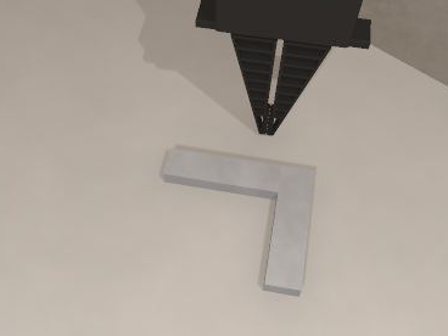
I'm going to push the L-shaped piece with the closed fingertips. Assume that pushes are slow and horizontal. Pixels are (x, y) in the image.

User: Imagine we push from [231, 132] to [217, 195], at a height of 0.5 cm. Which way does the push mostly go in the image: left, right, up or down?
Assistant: down

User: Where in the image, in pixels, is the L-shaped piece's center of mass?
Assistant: [257, 201]

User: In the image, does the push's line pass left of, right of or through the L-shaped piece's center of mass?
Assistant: Left of it

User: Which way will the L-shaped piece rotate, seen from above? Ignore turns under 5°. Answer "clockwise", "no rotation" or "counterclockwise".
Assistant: counterclockwise
